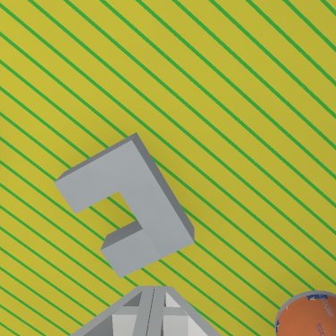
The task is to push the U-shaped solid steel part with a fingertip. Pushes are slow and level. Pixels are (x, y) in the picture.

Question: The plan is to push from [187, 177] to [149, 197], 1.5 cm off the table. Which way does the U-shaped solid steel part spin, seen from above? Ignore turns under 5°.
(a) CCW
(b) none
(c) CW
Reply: b
